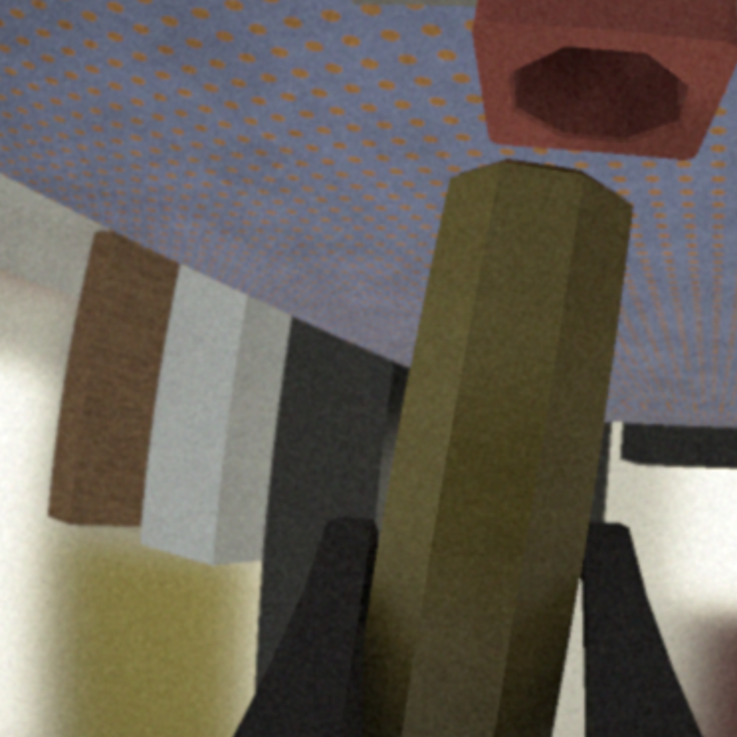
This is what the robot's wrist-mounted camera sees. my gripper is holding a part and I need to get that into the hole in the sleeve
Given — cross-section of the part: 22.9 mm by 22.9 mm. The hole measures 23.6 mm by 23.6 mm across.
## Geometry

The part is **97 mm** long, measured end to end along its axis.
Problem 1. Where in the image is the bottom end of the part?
[541, 197]

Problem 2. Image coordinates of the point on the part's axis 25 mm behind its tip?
[509, 388]

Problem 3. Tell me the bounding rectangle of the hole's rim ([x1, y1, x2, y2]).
[513, 49, 687, 140]

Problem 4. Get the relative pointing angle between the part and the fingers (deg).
31°

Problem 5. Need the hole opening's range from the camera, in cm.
9.9 cm

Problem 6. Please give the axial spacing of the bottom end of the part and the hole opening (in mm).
15.7 mm

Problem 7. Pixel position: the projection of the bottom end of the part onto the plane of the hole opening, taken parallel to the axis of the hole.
[551, 93]

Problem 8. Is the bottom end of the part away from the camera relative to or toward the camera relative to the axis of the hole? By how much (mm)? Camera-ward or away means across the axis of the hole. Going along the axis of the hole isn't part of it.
toward, 0.6 mm

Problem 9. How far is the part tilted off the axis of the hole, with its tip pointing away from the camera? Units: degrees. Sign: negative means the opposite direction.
0

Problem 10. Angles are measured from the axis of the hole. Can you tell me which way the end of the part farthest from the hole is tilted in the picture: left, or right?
Left
